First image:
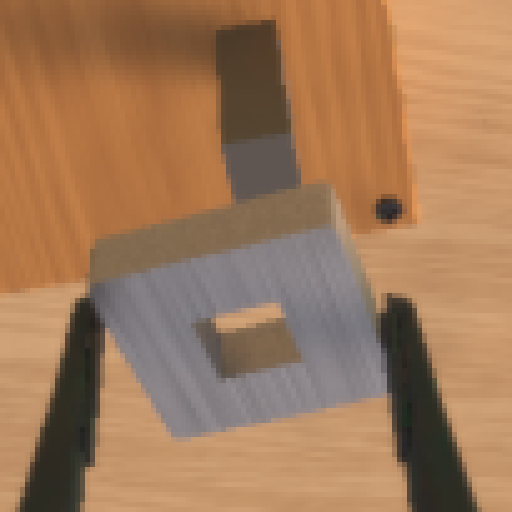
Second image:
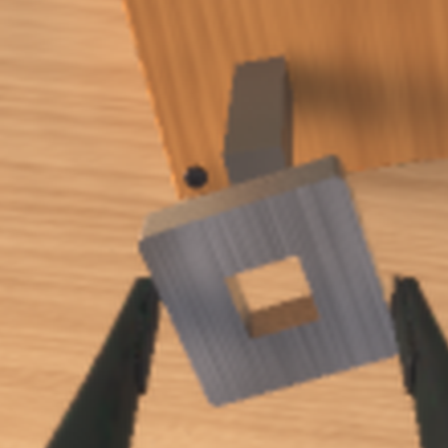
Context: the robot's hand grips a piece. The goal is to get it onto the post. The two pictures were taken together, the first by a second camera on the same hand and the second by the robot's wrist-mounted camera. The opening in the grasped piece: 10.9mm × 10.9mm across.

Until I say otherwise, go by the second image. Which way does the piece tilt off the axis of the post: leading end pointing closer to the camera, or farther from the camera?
farther
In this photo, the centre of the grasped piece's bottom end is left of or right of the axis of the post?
right
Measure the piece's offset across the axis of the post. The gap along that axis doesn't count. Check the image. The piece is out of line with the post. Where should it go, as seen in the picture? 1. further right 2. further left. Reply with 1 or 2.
2
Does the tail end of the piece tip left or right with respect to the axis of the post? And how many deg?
right, 1°
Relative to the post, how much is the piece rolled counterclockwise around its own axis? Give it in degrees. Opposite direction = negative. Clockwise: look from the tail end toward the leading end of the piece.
+8
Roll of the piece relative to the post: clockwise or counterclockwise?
counterclockwise
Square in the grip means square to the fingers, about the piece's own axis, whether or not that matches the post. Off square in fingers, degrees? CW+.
-19°
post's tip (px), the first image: x=262, y=168
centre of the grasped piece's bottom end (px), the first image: x=246, y=295
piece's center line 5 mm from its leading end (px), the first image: x=247, y=323
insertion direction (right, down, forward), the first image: [-0.02, -0.56, 0.83]
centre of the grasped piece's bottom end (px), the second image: x=273, y=271
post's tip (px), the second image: x=257, y=176
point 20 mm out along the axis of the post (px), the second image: x=253, y=239
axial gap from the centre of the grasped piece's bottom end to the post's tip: 29.4 mm
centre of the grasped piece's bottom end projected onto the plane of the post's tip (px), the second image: x=277, y=173
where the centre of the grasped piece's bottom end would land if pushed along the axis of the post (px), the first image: x=238, y=172
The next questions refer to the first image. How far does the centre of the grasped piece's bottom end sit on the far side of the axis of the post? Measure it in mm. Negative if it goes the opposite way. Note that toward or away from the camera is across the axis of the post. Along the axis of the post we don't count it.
+0.3
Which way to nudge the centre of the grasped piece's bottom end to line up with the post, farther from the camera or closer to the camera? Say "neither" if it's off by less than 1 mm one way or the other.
neither
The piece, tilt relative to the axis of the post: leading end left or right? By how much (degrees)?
right, 2°
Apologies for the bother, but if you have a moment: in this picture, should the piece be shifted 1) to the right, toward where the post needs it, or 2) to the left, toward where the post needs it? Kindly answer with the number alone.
1
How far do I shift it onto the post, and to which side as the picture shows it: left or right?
3.4 mm to the right
